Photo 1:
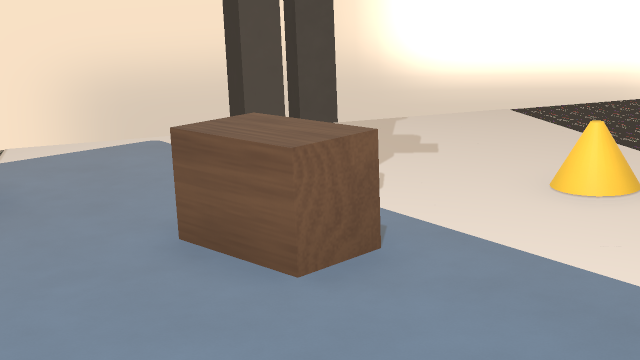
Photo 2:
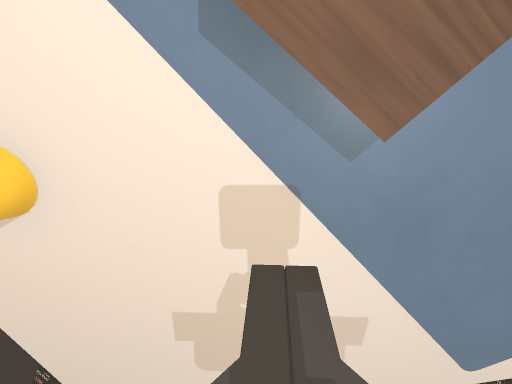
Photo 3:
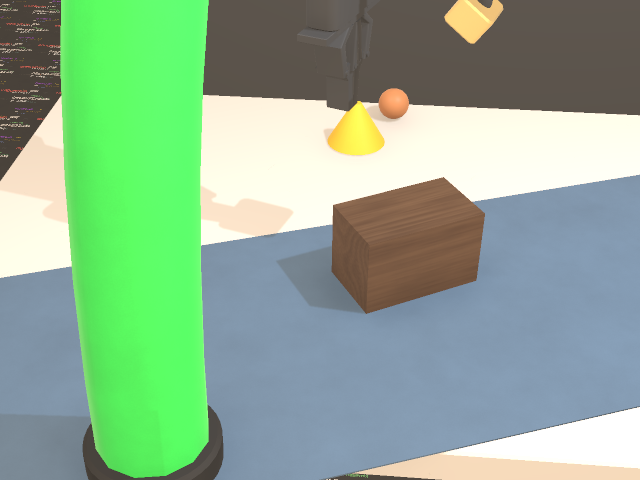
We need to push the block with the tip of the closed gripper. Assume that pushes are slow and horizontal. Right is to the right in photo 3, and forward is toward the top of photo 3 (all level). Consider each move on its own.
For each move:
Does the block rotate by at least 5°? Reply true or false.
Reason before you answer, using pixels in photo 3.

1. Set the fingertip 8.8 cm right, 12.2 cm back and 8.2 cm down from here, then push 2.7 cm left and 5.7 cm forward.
Center of mass: (406, 243)
Path: (461, 279) to (417, 235)
The line of the push goes through the center of mass.
That leaves almost no lever to turn it.
Answer: false

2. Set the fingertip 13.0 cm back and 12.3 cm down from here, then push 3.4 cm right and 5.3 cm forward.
Center of mass: (406, 243)
Path: (341, 328) to (382, 286)
Looking along the push, its line passes 0.2 cm left of the center of mass.
That leaves almost no lever to turn it.
Answer: false
